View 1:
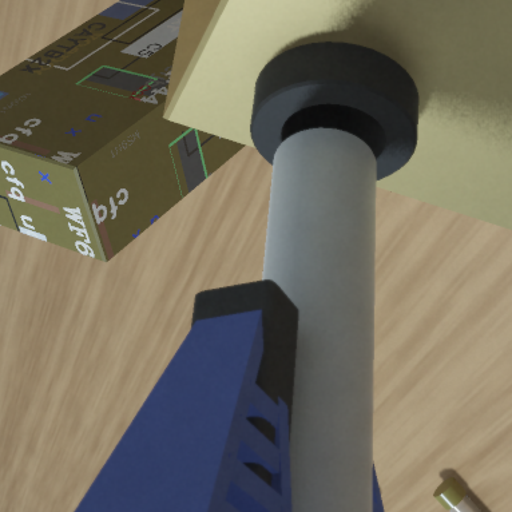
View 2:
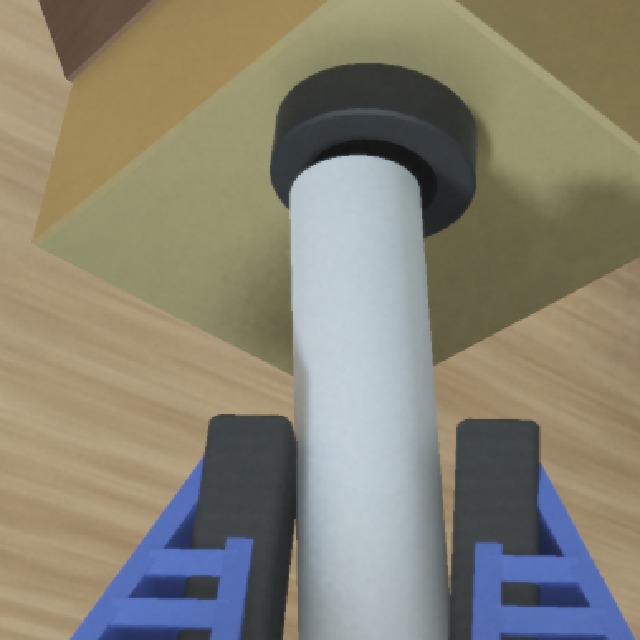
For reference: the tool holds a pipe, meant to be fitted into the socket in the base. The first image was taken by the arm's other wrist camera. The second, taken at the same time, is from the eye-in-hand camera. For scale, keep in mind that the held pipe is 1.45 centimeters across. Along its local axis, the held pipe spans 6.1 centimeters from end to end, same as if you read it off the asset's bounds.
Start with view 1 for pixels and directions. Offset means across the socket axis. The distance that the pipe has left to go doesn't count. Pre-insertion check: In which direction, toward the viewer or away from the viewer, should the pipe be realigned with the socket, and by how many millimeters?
Toward the viewer, 2.2 mm

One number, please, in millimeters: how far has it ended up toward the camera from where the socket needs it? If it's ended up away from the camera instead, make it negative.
-2.2 mm

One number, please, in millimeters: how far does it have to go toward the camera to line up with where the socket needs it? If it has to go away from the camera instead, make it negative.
+2.2 mm

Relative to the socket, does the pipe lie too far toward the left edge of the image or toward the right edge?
It lies too far toward the left edge.

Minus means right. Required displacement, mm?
-0.9 mm

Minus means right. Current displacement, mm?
0.9 mm

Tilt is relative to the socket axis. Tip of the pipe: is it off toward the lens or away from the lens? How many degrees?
Away from the lens, 7°

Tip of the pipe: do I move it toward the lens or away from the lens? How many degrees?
Toward the lens, 7°
